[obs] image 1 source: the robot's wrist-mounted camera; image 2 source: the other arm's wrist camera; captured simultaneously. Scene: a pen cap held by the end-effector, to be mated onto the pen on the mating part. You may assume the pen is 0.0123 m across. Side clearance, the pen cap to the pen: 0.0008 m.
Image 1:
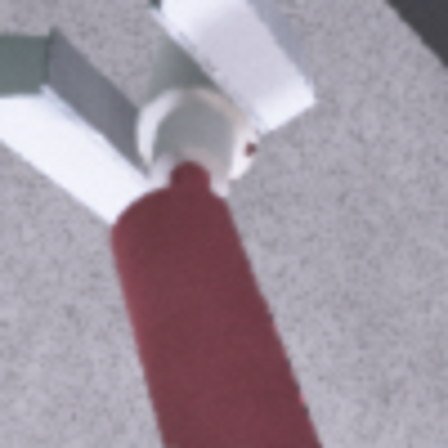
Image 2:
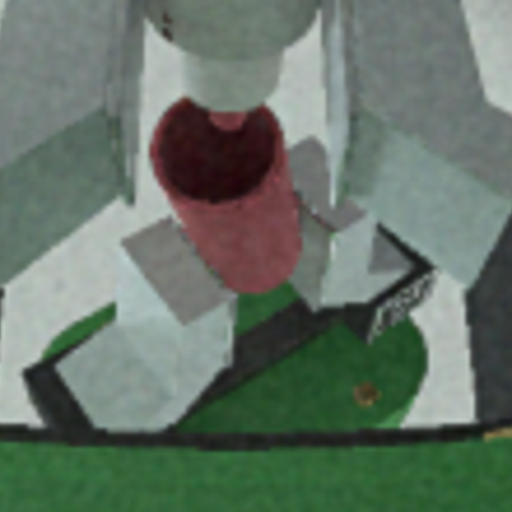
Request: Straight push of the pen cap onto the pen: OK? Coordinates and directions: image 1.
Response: No. Swing the pen cap's rear end 18° left and 9° closer to the camera, pivoting on its leading end. Move the pen cap 2 mm right. Then guide it straight on.
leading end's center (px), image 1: x=170, y=230
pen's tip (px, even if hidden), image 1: x=185, y=210
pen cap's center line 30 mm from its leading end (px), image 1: x=229, y=414
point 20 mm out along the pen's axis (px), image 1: x=173, y=300
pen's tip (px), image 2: x=228, y=117
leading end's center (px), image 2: x=216, y=148
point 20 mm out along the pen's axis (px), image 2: x=225, y=212
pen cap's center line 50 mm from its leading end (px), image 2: x=250, y=242
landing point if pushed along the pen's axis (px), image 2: x=217, y=123
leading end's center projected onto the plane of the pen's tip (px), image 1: x=173, y=210
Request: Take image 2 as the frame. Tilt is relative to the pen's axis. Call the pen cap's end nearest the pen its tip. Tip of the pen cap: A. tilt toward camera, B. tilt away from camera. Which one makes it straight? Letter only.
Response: B
